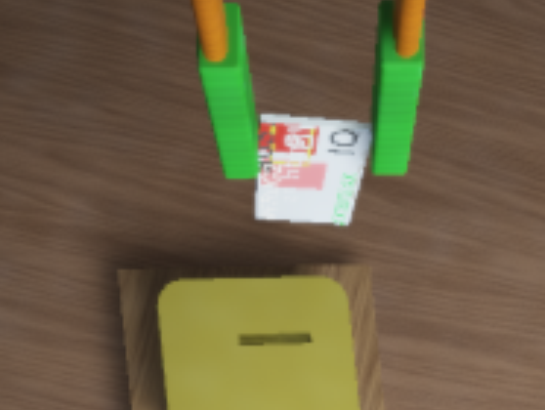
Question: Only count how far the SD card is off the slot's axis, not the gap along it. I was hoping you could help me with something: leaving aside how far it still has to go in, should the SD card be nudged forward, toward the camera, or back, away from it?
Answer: forward
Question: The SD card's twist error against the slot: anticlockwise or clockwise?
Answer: The twist error is clockwise.
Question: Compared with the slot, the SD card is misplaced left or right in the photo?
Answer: Right
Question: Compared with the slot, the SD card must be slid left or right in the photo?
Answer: Left
